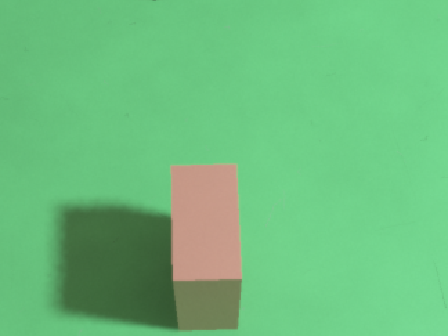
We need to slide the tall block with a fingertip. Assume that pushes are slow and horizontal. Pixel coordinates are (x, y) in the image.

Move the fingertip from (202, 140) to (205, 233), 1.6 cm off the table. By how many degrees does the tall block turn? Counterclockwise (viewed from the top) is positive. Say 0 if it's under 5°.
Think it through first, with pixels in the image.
In the image, it goes mostly down.
The center of mass is at (206, 252). Projected to the push's height, it's at (206, 267).
The push's line passes through the center of mass.
Pushing down, through the center of mass, slides it with almost no turn.
Answer: 0
